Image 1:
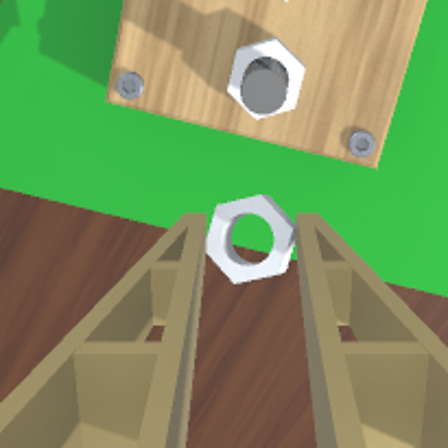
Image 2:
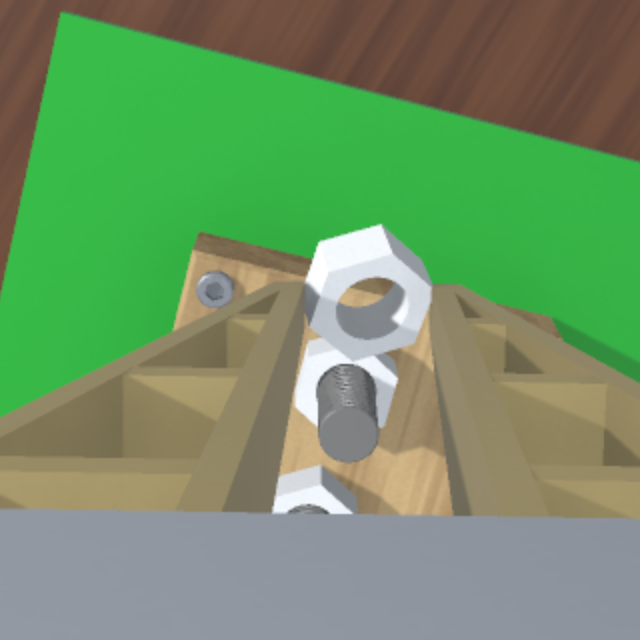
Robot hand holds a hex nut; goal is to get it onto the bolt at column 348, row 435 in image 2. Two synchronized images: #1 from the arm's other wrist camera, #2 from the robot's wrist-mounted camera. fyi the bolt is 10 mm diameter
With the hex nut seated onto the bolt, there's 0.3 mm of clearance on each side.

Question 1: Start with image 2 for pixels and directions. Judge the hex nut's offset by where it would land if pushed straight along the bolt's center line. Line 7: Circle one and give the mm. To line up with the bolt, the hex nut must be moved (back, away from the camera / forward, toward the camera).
Back, away from the camera, 28.6 mm

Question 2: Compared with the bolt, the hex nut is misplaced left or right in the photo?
Right

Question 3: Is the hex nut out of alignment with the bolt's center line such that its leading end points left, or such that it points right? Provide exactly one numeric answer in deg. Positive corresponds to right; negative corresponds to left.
-8

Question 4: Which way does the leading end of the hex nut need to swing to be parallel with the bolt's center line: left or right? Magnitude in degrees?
right, 8°

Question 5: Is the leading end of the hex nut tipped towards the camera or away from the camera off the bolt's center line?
towards
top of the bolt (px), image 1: x=263, y=92
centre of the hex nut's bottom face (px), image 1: x=256, y=238
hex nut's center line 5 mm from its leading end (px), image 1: x=251, y=238
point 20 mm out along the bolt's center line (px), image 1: x=260, y=107
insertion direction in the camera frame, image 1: [0.04, -0.32, 0.95]
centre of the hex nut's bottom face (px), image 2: x=361, y=276
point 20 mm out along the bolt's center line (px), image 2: x=352, y=492
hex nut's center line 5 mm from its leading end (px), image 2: x=367, y=295
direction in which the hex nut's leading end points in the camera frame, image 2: [-0.21, -0.48, 0.85]
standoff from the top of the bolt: 8.9 mm
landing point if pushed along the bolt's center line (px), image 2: x=359, y=260
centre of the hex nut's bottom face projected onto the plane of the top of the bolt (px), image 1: x=257, y=225

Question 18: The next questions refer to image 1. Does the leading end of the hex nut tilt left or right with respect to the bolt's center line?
right

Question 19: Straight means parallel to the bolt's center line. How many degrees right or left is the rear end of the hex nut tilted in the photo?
9° left.

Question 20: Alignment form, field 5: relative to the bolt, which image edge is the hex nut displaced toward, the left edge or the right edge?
Left edge
